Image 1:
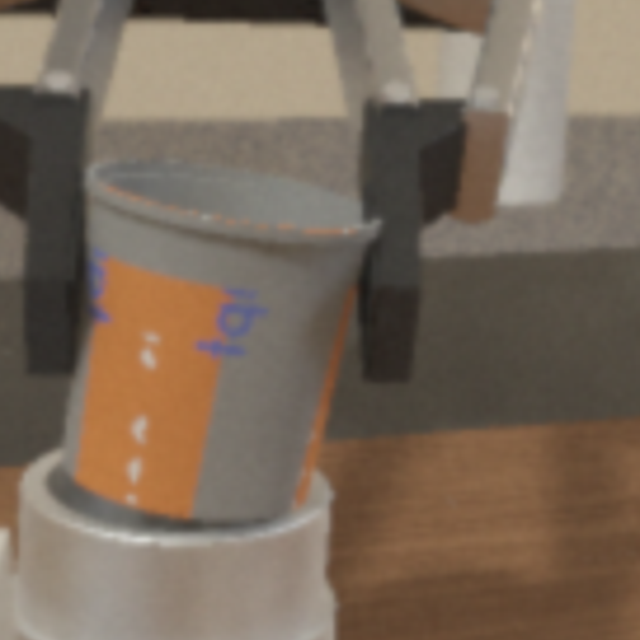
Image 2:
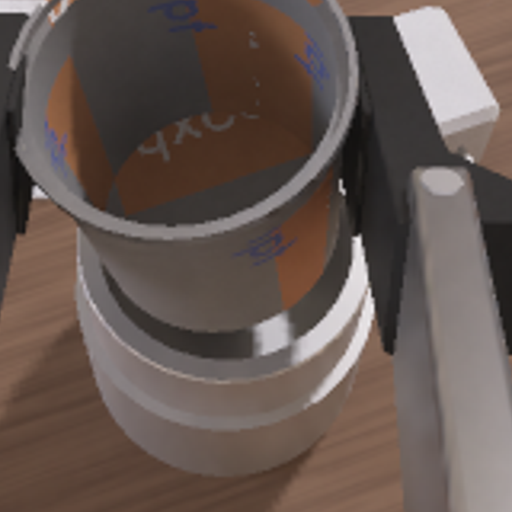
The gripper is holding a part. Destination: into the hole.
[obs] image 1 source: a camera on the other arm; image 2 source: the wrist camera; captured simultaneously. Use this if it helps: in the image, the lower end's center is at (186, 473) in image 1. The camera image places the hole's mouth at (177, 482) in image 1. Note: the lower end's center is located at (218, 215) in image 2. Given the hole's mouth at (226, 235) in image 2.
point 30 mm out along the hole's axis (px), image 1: (188, 297)
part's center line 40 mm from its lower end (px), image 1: (229, 226)
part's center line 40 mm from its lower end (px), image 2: (184, 93)
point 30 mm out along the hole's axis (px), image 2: (227, 147)
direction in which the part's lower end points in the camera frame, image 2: [0.11, 0.49, 0.87]
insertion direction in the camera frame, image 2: [0.00, 0.51, 0.86]
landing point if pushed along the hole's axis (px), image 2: (218, 221)
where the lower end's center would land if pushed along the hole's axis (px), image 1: (185, 488)
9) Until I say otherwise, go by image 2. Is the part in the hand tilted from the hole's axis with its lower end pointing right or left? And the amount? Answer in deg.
right, 6°
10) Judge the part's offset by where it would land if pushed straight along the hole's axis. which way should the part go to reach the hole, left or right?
right
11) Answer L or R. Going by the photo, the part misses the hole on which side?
L
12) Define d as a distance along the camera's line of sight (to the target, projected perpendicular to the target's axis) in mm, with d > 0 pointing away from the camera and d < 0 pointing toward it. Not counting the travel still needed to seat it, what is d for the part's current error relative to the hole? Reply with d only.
2.5
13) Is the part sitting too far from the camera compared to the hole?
Yes
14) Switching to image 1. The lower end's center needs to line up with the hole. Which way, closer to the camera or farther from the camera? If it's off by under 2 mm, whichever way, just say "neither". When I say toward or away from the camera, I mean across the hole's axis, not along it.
farther
